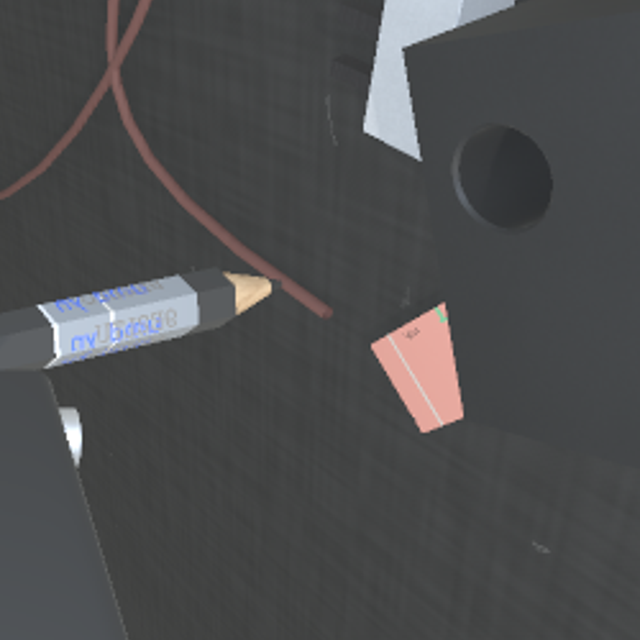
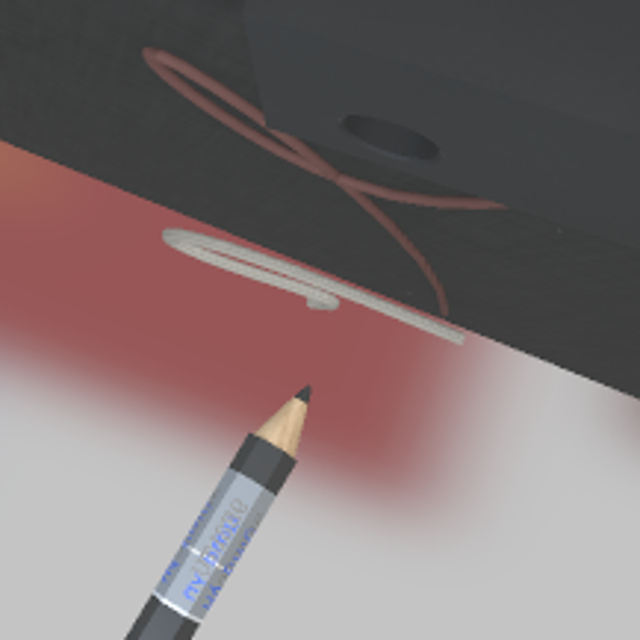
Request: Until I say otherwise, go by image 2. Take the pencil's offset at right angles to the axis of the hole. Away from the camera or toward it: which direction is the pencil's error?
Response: Toward the camera.
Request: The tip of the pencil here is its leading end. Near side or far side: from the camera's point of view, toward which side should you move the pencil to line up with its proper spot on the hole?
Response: Far side
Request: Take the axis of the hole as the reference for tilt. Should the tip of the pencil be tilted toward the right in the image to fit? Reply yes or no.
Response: no
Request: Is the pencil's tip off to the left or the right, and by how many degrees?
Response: The right, 10.8°
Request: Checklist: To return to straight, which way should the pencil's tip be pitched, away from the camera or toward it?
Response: The tip should be pitched 3.7° toward the camera.
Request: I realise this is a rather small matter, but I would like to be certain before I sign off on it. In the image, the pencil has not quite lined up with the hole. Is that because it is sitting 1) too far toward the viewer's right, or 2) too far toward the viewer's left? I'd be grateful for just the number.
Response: 1
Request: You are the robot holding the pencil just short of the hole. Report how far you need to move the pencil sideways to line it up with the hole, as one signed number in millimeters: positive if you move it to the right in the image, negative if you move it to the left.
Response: -1 mm
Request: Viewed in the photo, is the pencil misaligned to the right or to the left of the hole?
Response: Right
